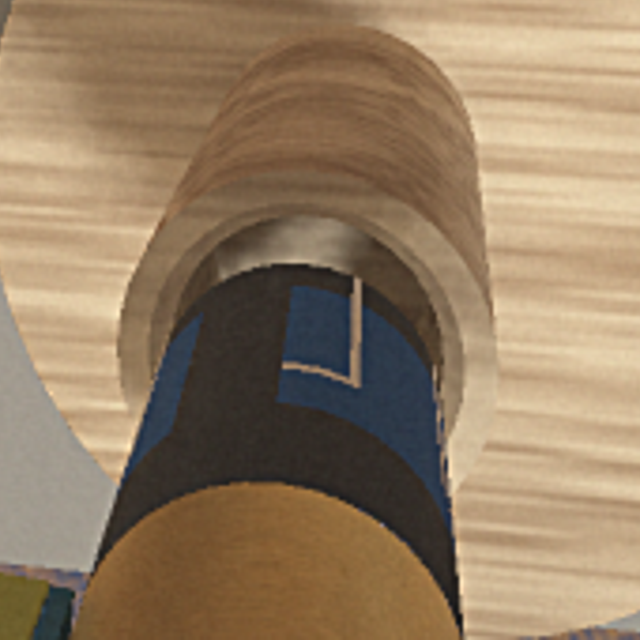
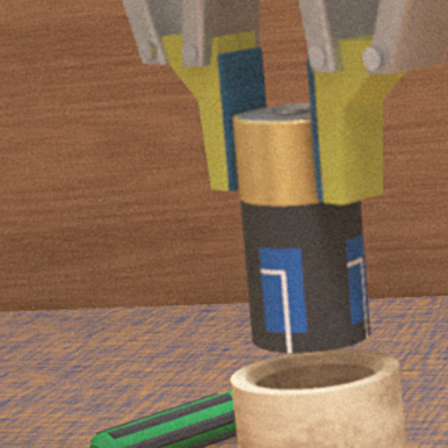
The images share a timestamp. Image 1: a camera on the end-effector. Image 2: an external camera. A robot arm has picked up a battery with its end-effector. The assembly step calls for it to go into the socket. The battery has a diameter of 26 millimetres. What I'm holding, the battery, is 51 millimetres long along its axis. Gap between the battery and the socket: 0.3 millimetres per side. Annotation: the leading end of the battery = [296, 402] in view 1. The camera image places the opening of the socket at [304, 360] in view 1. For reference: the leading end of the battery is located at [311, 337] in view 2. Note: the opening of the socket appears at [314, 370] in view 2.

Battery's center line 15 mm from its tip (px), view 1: [285, 508]
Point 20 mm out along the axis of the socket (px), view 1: [279, 487]
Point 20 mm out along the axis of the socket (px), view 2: [304, 281]
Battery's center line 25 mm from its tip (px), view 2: [302, 226]
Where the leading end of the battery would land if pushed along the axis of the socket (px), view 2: [314, 370]
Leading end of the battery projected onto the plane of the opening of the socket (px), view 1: [304, 360]
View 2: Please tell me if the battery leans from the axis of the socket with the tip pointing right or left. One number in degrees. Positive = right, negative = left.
-1
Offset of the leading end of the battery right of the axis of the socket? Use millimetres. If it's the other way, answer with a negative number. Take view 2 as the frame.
0.1
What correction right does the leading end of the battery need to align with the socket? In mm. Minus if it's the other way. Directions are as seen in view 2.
-0.1
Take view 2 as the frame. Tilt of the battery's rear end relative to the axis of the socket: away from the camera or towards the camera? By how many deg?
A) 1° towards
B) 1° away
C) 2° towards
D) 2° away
C
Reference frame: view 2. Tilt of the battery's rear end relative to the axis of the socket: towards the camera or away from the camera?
Towards
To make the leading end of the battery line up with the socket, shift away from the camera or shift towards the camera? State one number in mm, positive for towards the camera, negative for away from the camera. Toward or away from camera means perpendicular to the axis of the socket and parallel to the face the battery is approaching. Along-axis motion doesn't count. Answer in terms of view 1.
-0.1
